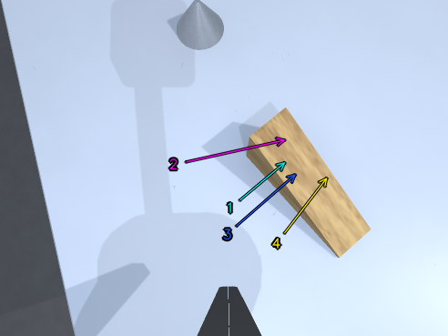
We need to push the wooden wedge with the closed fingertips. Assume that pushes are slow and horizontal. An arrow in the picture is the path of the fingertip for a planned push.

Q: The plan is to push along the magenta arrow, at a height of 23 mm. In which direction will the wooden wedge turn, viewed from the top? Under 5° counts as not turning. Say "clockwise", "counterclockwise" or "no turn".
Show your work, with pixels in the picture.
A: The push goes from (186, 161) to (284, 140).
In the picture, it goes mostly right.
The center of mass is at (297, 173). Projected to the push's height, it's at (301, 168).
The push's line passes above the center of mass.
Pushing right, above the center of mass, turns it clockwise.
Answer: clockwise
